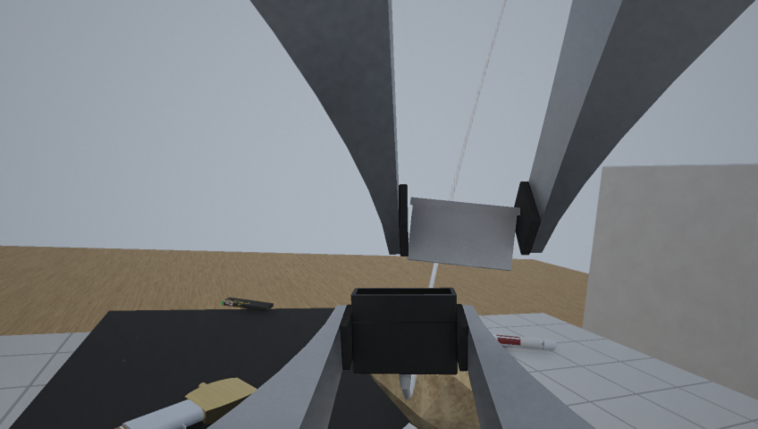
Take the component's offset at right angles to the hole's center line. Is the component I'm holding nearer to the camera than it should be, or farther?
It's nearer than it should be.
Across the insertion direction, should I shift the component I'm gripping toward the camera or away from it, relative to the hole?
I should shift it away from the camera.
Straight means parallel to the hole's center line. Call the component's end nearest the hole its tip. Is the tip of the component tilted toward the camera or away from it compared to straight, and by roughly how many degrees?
Toward the camera, 3°
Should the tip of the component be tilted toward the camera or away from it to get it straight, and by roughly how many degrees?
Away from the camera, 3°
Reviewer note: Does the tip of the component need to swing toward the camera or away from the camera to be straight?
The tip needs to swing 3° away from the camera.
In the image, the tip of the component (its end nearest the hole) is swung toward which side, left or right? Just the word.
left
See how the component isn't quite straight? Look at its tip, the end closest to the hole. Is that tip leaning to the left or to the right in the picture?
Left
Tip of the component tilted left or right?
Left
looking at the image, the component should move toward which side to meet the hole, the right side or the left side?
the left side
